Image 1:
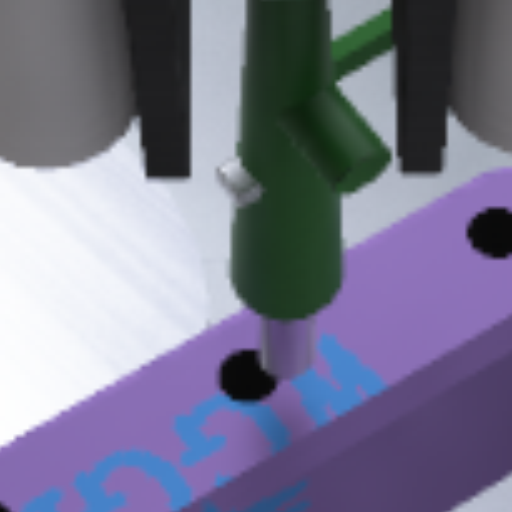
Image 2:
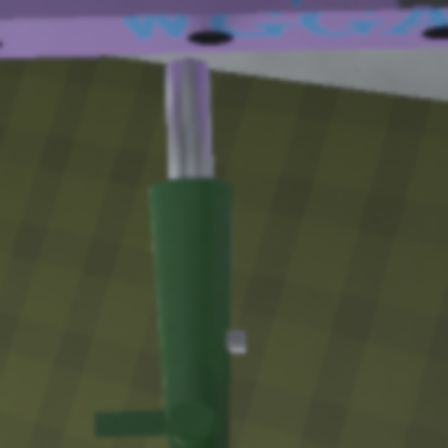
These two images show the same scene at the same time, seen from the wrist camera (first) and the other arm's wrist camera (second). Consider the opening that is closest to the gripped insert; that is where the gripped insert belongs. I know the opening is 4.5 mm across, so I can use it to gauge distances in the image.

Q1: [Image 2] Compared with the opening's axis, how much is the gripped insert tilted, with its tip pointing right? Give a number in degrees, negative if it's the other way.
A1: -1
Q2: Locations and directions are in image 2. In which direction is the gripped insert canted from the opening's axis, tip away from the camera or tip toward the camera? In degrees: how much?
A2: 4° away
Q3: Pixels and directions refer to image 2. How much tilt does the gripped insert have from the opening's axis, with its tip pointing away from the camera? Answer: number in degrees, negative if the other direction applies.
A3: +4
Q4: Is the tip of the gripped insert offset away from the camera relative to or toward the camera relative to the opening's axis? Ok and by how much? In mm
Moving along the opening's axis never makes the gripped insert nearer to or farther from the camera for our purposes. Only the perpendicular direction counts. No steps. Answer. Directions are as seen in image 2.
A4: 1.7 mm toward
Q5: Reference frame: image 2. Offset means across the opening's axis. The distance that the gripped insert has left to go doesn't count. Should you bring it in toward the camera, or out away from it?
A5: Out away from it
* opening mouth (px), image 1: (248, 375)
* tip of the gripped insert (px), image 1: (286, 355)
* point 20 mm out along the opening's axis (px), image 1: (239, 208)
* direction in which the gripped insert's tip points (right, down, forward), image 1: [0.00, 0.43, 0.90]
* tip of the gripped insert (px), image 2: (187, 65)
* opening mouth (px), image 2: (210, 38)
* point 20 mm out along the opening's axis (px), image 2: (212, 250)
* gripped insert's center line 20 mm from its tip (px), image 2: (193, 279)
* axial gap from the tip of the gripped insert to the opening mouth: 3.2 mm
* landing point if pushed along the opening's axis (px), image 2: (187, 32)
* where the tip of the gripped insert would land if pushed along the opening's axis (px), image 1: (286, 380)
